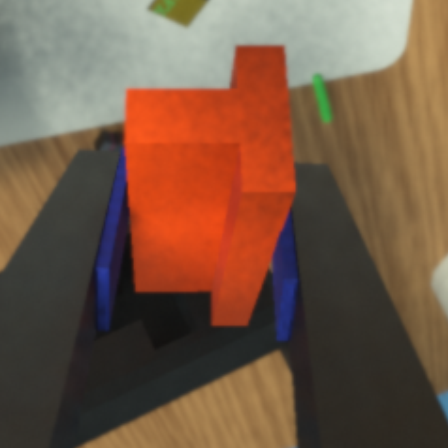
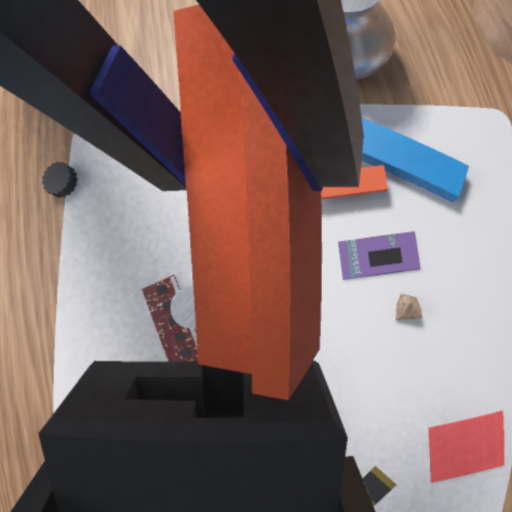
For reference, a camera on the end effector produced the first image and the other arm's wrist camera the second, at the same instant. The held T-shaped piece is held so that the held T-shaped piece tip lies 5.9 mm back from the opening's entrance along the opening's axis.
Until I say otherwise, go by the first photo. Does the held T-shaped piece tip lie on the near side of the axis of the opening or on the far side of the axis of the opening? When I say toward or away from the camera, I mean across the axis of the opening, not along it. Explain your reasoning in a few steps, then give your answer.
The first photo: tip at (190, 271), opening at (118, 300)
The second photo: tip at (254, 364), opening at (186, 388)
Let g be the gap along the axis, d the offset away from the first photo's camera, and s the offset to the right in the first photo
s ≈ 12.8 mm
In the first photo it looks 2.6 mm out along the axis: 0.31 g + 0.94 d - 0.12 s = 2.6
In the second photo it looks 3.3 mm out along the axis: 0.89 g + 0.4 d - 0.23 s = 3.3
Solving: g = 5.9 mm, d = 2.4 mm
=> Far side

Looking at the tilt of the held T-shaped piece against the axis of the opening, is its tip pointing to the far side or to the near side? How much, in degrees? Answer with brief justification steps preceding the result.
If it were straight, the held T-shaped piece would be seen about 19° from end-on
It's seen about 17° from end-on
Its back end leans 19 - 17 = 2° to the near side, so its tip points to the far side
=> Far side, 2°

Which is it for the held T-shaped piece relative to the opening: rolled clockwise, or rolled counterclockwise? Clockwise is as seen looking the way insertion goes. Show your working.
Across its tip, its midline runs from (136, 272) to (244, 270)
Matched to the opening, that would run from (140, 294) to (239, 249)
So it's rolled about 24° clockwise
=> Clockwise

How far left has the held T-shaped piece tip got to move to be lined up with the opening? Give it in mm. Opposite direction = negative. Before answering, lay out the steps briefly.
Tip at (190, 271), opening at (118, 300)
Gap along the axis ≈ 5.9 mm
Pushed straight in, it lands at (189, 282)
Its miss has a component of 71.9 px right
Scale that way ≈ 5.62 px/mm
Offset = 71.9 / 5.62 = 12.8 mm
=> 12.8
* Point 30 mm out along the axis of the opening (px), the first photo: (109, 238)
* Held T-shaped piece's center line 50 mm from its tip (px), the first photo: (203, 153)
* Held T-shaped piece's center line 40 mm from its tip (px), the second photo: (245, 129)
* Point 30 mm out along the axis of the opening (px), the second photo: (176, 229)
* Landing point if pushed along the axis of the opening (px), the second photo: (254, 393)

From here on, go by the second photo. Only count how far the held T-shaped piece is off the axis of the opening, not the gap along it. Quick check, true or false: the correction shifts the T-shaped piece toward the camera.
False

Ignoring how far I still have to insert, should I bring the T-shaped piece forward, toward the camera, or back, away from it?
I should bring it back.
